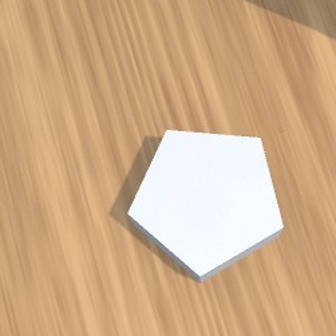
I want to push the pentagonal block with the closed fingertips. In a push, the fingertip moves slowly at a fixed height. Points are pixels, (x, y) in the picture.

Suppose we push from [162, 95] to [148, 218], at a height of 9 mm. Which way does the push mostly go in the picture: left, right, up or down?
down

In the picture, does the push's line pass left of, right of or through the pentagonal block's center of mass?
Left of it

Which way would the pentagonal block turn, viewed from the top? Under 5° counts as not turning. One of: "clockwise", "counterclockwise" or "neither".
counterclockwise
